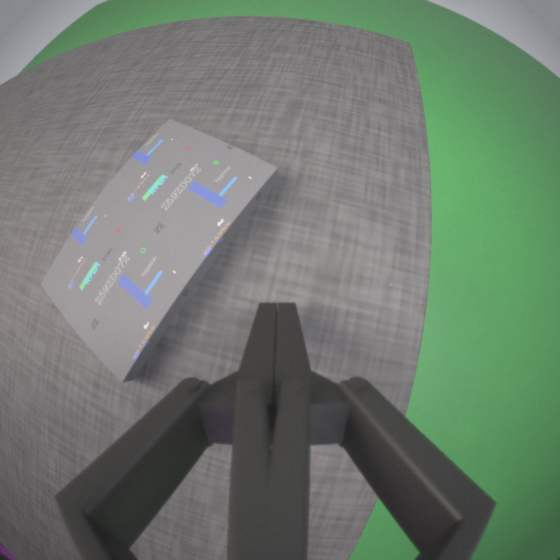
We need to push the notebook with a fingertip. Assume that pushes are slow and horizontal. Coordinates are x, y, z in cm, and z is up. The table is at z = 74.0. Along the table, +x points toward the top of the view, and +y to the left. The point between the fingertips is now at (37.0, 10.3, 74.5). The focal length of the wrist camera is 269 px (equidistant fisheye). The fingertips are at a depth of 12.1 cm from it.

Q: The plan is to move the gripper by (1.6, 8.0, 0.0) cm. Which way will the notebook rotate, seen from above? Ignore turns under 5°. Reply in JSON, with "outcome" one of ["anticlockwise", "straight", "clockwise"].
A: {"outcome": "clockwise"}

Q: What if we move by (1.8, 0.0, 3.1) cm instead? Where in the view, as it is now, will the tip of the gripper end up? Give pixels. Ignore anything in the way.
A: (275, 261)
